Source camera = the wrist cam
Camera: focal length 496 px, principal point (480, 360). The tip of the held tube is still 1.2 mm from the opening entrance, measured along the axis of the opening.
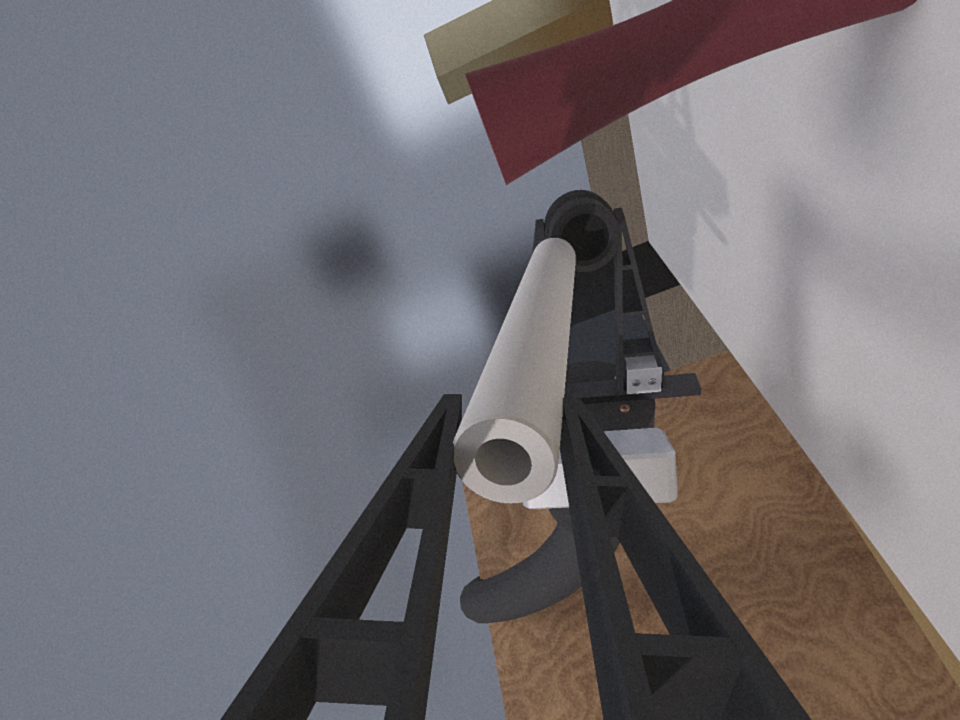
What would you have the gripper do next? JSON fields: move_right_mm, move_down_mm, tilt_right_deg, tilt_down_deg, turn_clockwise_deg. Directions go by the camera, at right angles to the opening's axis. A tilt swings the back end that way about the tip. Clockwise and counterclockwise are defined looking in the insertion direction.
{"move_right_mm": 11.7, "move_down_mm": -8.1, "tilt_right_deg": 7, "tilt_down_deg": 1, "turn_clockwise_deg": 0}
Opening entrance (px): (585, 238)
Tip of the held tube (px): (553, 259)
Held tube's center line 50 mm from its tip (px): (544, 298)
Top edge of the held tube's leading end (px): (555, 237)
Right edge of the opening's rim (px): (609, 239)
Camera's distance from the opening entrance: 20.2 cm
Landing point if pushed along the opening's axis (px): (553, 258)
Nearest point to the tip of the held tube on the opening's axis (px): (585, 239)
